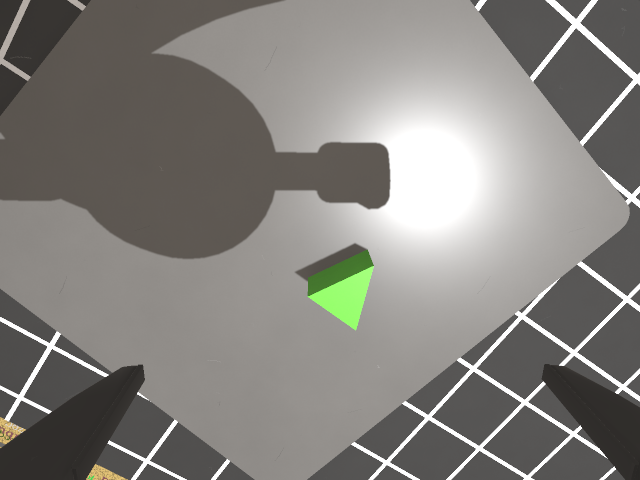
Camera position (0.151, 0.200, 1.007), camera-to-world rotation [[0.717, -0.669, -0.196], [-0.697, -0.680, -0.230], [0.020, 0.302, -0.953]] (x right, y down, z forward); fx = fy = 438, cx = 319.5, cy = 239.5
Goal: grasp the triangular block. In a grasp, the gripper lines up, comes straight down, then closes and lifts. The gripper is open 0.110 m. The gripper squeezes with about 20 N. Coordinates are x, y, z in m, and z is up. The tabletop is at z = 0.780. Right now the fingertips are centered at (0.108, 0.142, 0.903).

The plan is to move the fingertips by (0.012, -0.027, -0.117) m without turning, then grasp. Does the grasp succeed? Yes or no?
No

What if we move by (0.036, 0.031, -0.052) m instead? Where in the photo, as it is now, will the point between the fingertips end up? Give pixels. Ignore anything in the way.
(347, 171)

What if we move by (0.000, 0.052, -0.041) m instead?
(230, 205)

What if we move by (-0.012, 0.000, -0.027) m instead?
(312, 347)

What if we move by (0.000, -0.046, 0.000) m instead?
(451, 465)

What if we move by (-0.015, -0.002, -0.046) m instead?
(310, 328)

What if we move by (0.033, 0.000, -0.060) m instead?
(395, 229)

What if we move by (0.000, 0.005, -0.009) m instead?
(331, 342)
